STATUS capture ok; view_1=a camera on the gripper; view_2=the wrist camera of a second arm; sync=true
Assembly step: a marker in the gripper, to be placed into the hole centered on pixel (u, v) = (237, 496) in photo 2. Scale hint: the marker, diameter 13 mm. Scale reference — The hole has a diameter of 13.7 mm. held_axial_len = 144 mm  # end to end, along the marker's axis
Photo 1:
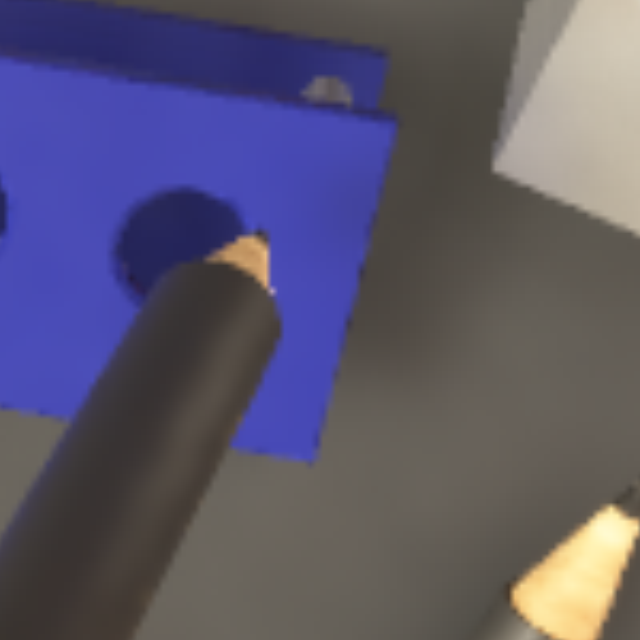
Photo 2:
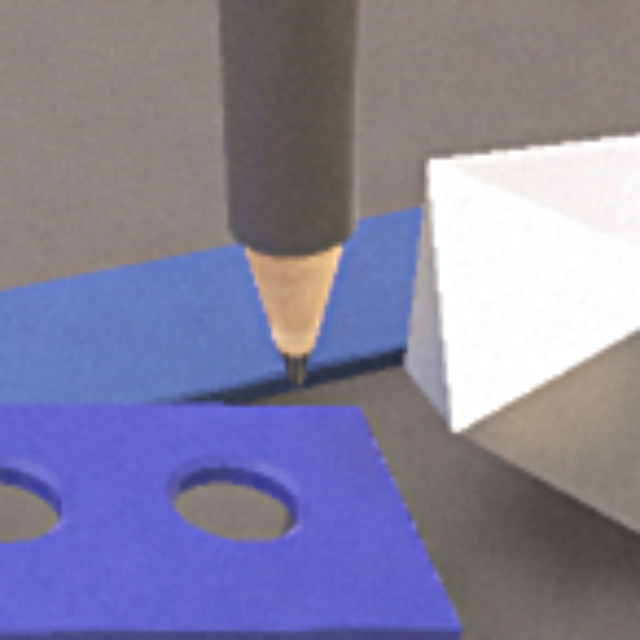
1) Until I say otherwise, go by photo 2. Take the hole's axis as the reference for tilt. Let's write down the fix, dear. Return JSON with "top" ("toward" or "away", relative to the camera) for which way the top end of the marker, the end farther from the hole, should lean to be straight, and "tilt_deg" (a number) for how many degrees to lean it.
{"top": "away", "tilt_deg": 8}
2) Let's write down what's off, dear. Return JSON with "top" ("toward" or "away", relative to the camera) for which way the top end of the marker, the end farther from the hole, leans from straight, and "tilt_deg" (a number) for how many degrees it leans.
{"top": "toward", "tilt_deg": 8}
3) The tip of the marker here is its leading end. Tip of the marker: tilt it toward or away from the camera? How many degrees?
Toward, 8°
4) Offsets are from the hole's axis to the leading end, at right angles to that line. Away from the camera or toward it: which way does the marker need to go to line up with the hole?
toward
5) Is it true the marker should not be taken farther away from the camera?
Yes
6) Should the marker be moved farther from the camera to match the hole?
No
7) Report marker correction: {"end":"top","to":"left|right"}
{"end":"top","to":"right"}
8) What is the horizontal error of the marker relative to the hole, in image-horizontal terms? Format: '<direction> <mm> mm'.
right 4 mm
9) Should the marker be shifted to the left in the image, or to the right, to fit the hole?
It should be shifted to the left.
